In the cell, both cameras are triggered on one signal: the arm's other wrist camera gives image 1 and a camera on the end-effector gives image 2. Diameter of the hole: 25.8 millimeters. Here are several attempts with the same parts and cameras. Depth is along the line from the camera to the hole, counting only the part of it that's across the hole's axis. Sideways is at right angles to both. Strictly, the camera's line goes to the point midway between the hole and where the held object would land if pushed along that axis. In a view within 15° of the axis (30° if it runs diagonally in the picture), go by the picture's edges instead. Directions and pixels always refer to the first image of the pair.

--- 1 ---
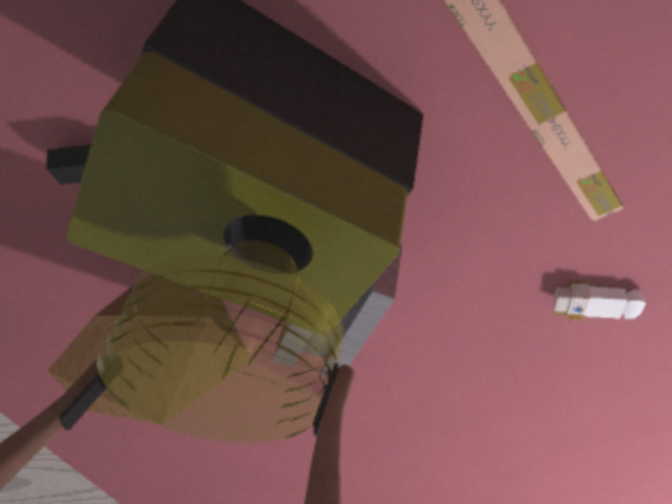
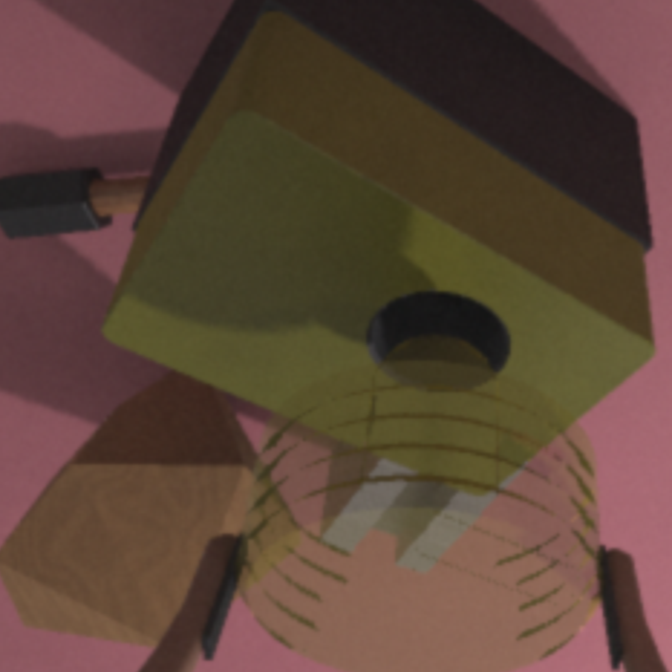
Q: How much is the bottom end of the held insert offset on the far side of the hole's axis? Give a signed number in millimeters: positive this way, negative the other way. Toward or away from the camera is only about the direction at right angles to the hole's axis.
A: 0.0
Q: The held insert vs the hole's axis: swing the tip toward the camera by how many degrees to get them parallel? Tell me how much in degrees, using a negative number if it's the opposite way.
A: 0
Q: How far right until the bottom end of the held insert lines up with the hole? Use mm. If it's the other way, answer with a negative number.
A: 0.0
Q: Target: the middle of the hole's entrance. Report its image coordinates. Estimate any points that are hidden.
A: (269, 246)
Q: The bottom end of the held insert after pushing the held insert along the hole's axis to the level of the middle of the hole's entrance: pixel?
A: (269, 246)

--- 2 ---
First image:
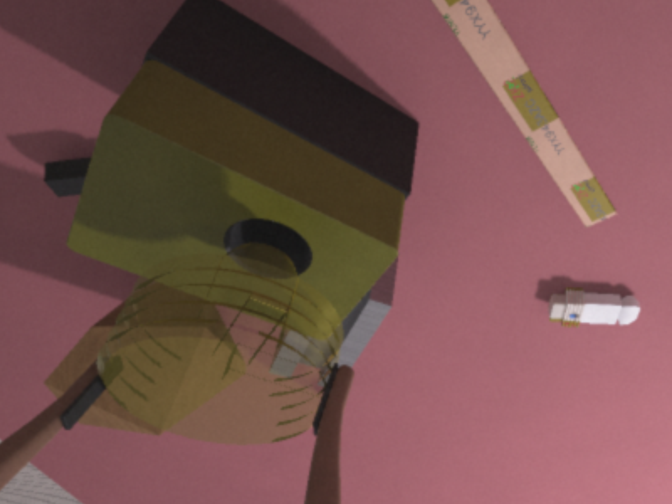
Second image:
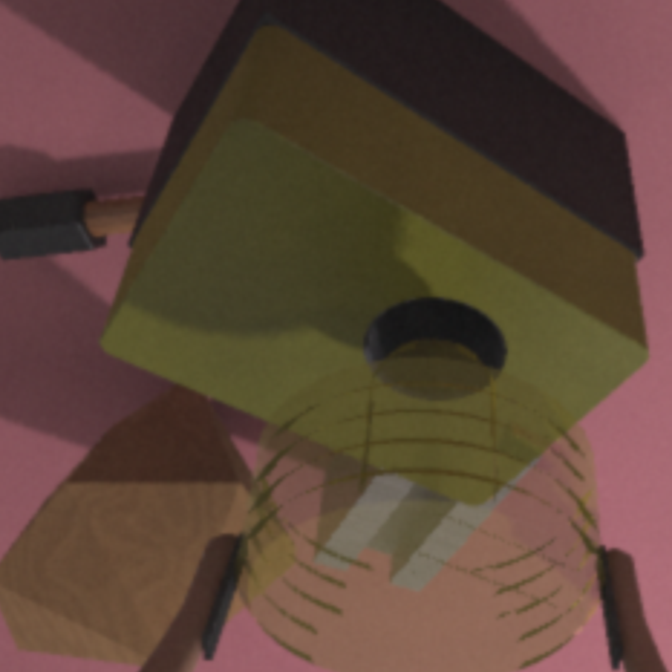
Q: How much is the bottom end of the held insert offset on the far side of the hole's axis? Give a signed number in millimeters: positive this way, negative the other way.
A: -0.7
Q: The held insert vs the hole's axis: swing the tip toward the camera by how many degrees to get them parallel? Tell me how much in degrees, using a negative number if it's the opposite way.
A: 0
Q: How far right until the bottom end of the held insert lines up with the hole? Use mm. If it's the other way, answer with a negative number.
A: 0.3
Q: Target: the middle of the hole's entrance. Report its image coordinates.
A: (268, 250)
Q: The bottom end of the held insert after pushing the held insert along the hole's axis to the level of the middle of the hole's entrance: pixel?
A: (268, 248)

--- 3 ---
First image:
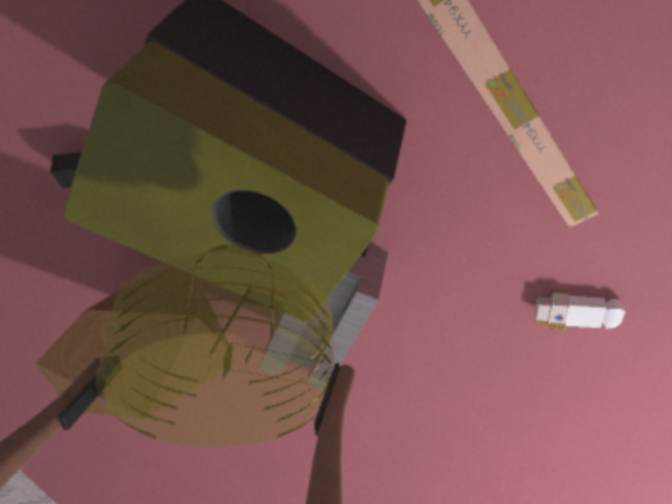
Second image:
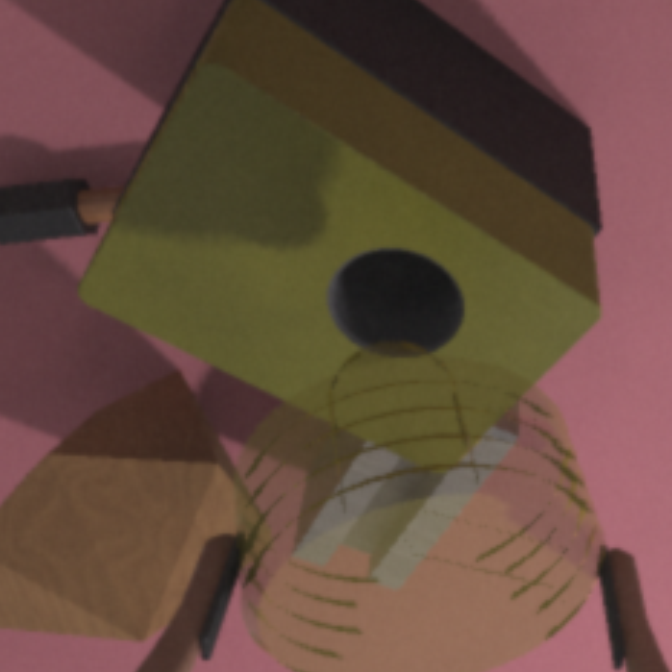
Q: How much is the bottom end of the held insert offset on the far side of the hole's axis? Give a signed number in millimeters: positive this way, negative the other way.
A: -0.3
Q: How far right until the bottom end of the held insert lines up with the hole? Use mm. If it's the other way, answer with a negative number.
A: -0.2
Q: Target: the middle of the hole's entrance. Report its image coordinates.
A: (254, 223)
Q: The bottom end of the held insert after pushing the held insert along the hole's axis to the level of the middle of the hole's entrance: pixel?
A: (255, 222)

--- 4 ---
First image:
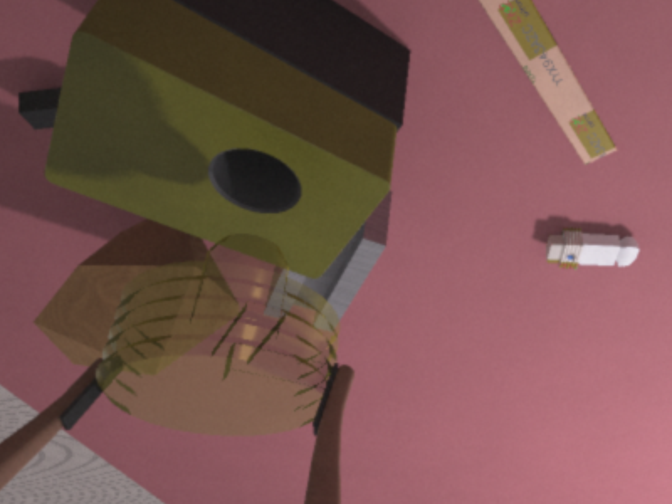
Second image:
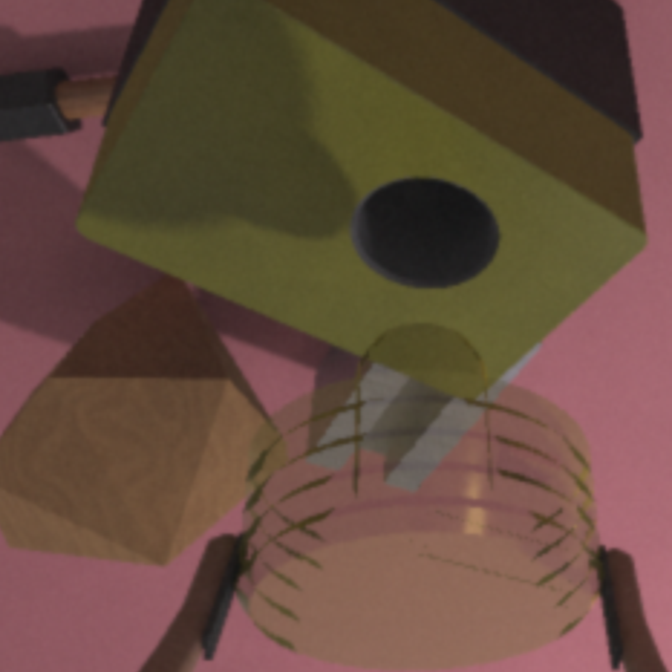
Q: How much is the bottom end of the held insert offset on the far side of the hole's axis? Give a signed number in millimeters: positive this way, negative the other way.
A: 9.9
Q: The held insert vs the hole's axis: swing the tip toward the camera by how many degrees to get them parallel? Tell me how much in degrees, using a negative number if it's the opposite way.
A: -2
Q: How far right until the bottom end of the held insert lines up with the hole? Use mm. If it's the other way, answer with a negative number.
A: -4.1
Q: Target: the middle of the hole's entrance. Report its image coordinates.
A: (256, 182)
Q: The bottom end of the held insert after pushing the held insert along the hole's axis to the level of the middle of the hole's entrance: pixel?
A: (263, 206)
